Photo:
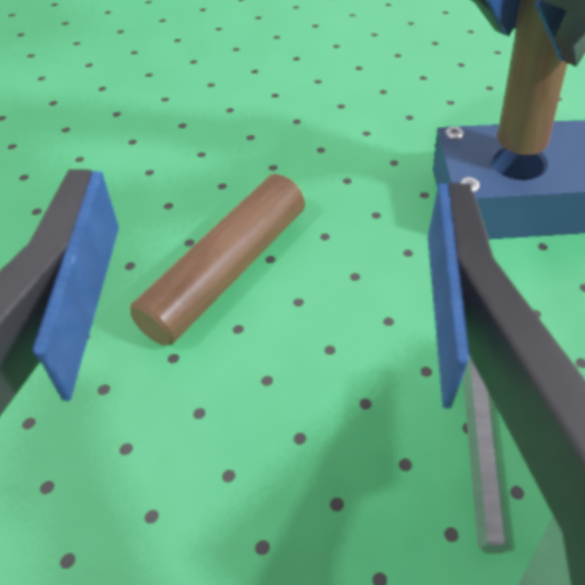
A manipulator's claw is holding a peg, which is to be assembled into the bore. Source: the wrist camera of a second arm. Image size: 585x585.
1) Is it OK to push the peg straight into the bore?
Yes. It's lined up and straight, so slide it straight in.
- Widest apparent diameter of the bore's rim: 52 px
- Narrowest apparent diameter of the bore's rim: 33 px
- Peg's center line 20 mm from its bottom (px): (532, 92)
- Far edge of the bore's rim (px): (521, 144)
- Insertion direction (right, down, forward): [-0.01, 0.71, 0.71]
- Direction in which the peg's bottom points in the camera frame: [0.00, 0.70, 0.71]
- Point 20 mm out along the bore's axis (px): (528, 115)
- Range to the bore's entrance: 25.7 cm
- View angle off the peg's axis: 51°
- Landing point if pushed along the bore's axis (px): (518, 160)
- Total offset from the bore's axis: 0 mm
